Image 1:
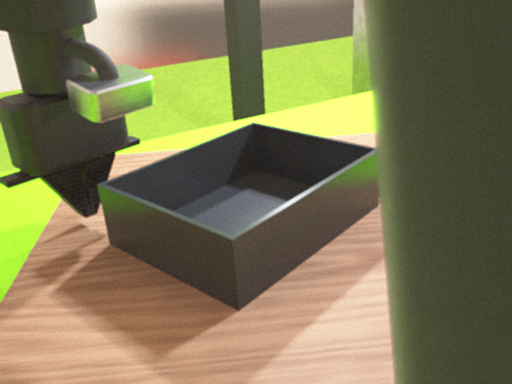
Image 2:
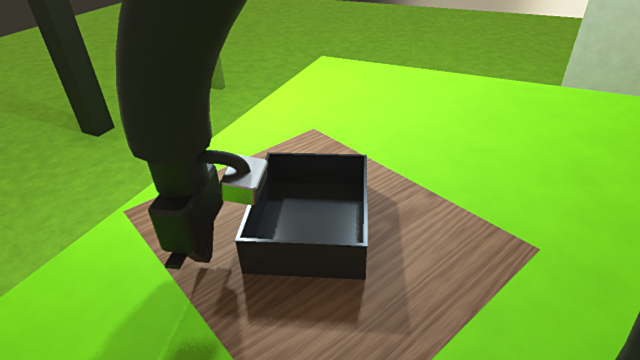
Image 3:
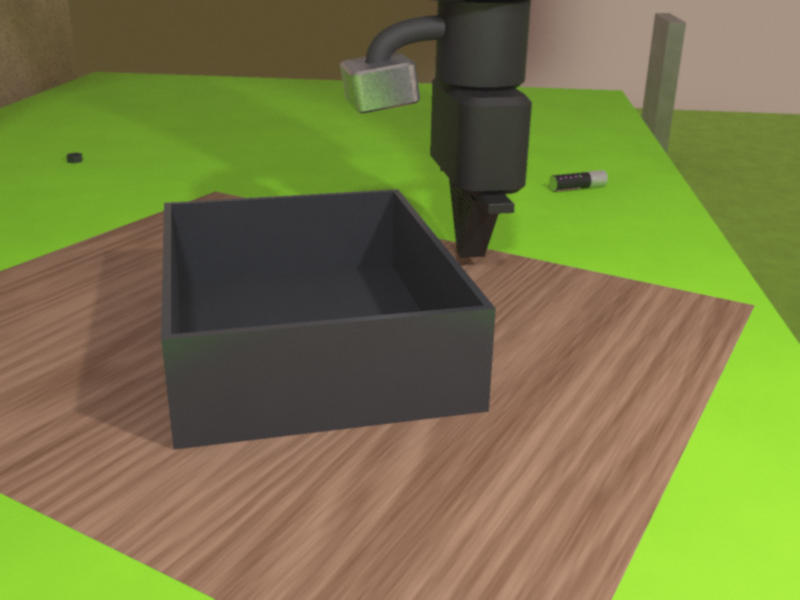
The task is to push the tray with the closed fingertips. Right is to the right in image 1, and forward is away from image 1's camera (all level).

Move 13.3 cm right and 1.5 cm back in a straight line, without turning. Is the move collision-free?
No
